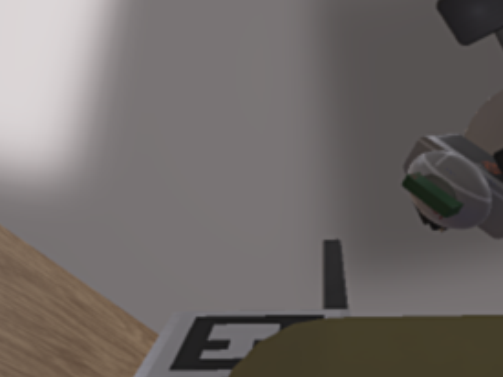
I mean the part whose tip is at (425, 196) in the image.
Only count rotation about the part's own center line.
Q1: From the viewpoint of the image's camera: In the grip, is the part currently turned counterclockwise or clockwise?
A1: Counterclockwise
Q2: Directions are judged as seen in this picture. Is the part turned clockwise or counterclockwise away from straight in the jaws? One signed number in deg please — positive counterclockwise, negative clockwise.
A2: 29
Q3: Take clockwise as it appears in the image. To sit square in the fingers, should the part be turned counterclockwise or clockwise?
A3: Clockwise
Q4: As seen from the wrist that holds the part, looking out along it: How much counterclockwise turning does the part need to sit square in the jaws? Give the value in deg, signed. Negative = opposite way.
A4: 29
